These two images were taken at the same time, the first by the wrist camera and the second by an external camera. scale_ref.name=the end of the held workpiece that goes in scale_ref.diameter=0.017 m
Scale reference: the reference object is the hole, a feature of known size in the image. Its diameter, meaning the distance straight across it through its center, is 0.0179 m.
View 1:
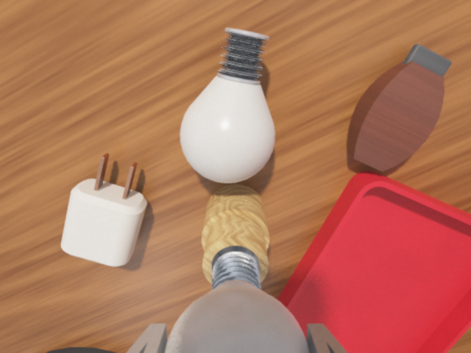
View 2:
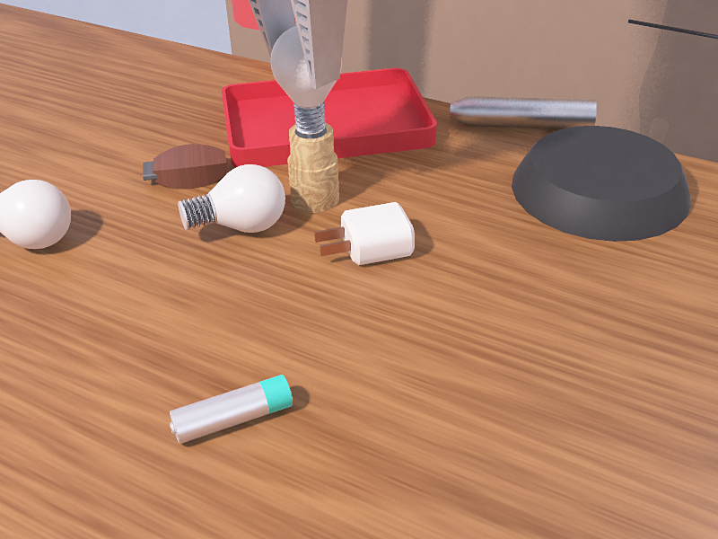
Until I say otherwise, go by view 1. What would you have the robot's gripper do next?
It's lined up and straight, so slide it straight in.
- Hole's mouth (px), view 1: (235, 266)
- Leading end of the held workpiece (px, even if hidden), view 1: (235, 269)
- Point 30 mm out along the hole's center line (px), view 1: (235, 329)
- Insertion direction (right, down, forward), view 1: [0.00, -0.36, 0.93]
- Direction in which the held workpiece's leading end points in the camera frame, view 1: [0.00, -0.36, 0.93]
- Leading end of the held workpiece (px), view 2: (310, 127)
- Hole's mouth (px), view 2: (310, 131)
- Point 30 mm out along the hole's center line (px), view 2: (307, 81)
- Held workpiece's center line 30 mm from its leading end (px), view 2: (307, 77)
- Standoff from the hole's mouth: 2.0 mm
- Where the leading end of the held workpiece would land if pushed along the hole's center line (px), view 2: (310, 130)
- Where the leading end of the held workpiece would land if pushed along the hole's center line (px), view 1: (235, 266)
